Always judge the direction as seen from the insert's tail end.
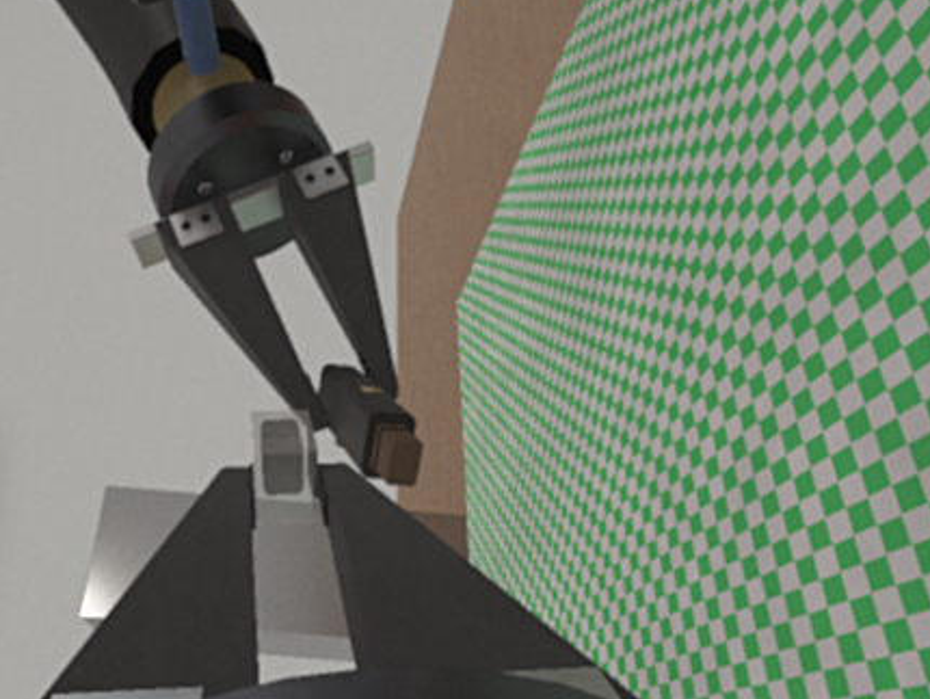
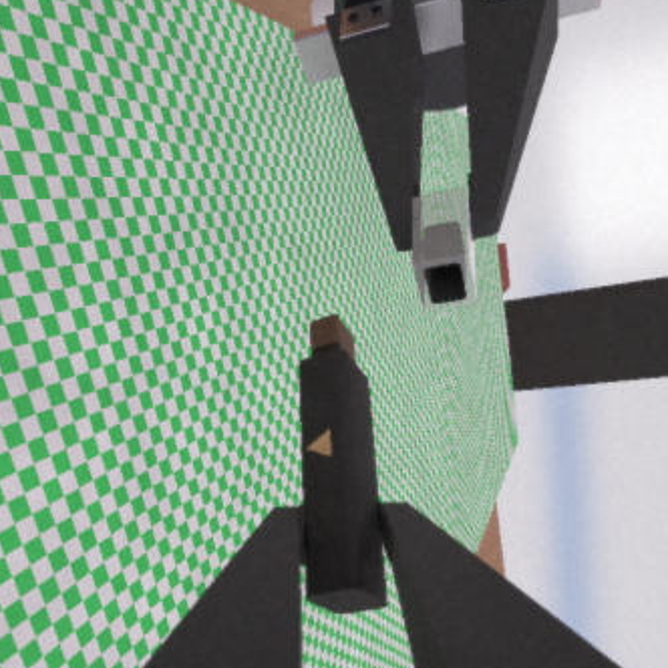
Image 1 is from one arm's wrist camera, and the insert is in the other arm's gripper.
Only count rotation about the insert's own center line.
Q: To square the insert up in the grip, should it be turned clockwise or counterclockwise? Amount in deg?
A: 27° clockwise
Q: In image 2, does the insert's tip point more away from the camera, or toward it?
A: away
